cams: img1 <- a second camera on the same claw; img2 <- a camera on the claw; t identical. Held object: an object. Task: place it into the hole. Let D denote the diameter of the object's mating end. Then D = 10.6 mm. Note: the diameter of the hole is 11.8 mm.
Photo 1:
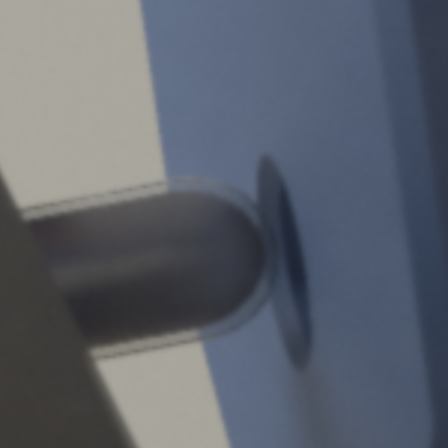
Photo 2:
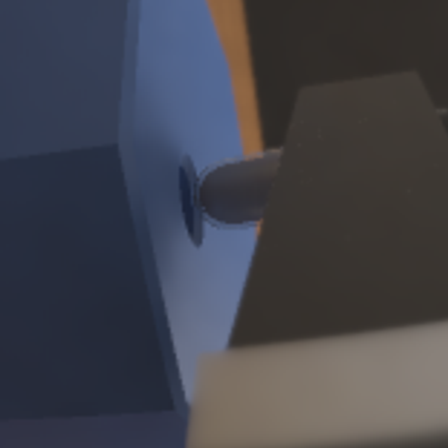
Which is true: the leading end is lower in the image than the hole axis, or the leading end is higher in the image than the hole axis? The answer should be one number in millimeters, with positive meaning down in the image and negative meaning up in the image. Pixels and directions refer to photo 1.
-1
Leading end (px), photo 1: [274, 242]
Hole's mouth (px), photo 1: [282, 263]
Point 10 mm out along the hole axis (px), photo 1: [127, 285]
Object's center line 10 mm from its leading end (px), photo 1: [120, 272]
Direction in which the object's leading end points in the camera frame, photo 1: [0.98, -0.20, -0.07]
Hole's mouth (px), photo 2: [192, 200]
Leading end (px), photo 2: [195, 200]
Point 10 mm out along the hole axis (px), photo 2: [258, 192]
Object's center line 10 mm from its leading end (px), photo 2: [260, 188]
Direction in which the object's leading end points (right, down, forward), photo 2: [-0.98, 0.20, 0.08]
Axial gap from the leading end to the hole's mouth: 0 mm
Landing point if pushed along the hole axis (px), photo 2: [194, 200]
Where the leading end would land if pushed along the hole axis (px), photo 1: [277, 242]
